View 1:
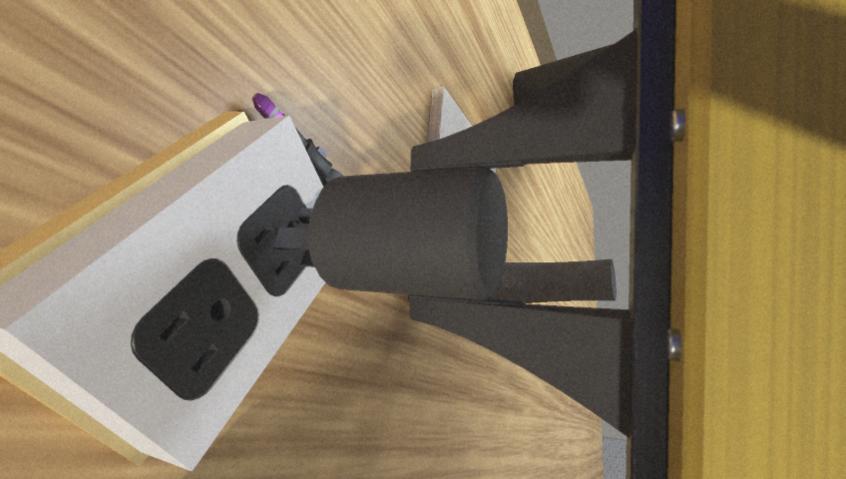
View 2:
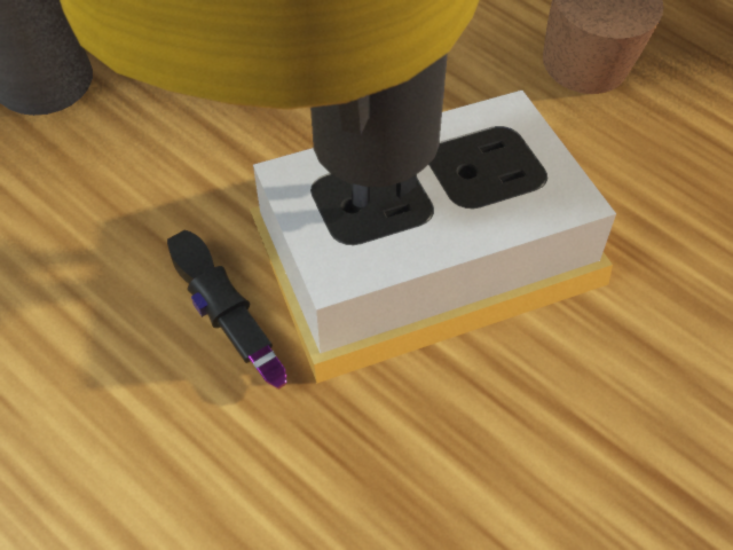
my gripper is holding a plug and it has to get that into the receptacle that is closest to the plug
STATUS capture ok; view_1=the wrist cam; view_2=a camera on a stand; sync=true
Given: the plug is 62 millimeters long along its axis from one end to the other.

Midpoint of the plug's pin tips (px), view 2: (375, 190)
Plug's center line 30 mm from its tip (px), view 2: (376, 104)
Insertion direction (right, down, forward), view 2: [0.01, 0.60, 0.80]
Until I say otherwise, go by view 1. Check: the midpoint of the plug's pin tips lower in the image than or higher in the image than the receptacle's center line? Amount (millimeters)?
Higher, 2.3 mm
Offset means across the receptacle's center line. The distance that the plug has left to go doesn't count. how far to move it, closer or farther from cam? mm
farther, 1.9 mm
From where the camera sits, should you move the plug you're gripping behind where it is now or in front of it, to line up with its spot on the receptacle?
Behind
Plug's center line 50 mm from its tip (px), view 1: (449, 233)
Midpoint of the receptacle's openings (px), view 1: (283, 240)
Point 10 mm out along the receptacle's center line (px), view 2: (371, 174)
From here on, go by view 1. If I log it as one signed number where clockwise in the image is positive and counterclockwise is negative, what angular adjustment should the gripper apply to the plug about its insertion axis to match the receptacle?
25°
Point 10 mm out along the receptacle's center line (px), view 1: (308, 240)
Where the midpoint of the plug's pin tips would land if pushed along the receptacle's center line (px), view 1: (279, 232)
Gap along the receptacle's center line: 6.8 mm
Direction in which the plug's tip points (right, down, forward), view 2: [0.01, 0.60, 0.80]
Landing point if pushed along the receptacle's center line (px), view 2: (375, 206)
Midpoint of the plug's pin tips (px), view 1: (296, 232)
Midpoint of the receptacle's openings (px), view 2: (371, 199)
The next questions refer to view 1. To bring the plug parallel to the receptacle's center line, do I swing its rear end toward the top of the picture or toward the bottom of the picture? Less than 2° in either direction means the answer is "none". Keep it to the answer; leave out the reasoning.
none
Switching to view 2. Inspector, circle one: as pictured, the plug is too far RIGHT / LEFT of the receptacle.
Right
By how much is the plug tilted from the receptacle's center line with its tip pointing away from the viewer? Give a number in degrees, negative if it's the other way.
0
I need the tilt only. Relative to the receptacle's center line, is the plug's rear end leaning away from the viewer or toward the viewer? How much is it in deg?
0°
